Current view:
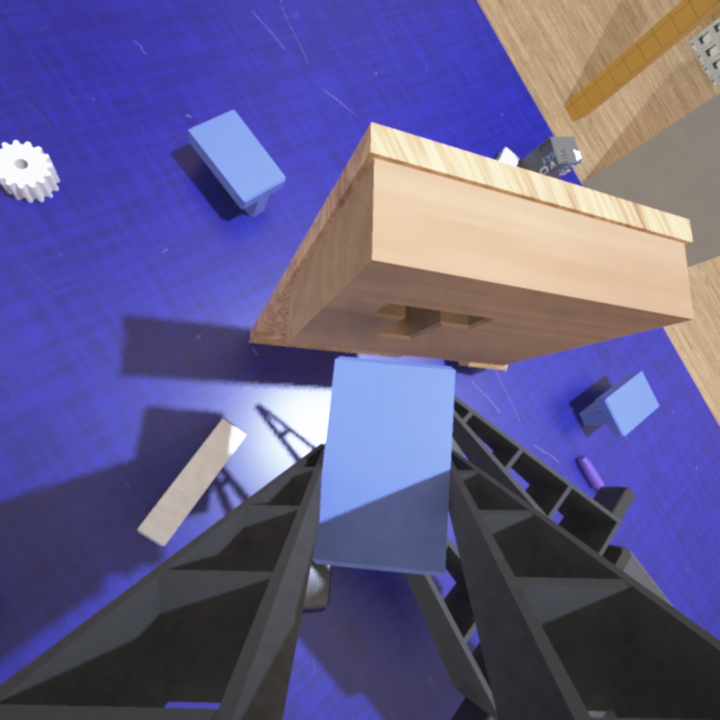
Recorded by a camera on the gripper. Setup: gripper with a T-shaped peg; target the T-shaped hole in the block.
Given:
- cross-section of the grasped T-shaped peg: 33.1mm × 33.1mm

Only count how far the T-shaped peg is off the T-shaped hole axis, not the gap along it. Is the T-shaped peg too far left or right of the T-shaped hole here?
left

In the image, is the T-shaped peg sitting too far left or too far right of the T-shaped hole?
Left

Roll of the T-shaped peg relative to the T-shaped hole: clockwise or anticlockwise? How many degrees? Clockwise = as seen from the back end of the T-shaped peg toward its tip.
anticlockwise, 22°

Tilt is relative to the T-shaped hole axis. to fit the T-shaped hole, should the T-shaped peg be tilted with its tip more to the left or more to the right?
left

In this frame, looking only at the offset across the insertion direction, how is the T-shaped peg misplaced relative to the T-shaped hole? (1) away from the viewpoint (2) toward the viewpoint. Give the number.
2

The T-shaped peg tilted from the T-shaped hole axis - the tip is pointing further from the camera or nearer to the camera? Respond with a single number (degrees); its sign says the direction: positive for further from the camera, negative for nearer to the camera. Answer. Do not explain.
2

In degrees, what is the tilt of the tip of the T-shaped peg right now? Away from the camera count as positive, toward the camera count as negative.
+2°
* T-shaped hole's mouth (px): (416, 325)
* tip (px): (392, 372)
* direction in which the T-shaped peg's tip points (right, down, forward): [0.09, -0.97, 0.24]
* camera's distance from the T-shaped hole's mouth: 14.9 cm
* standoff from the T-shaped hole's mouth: 16.6 mm
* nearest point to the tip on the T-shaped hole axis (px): (415, 375)
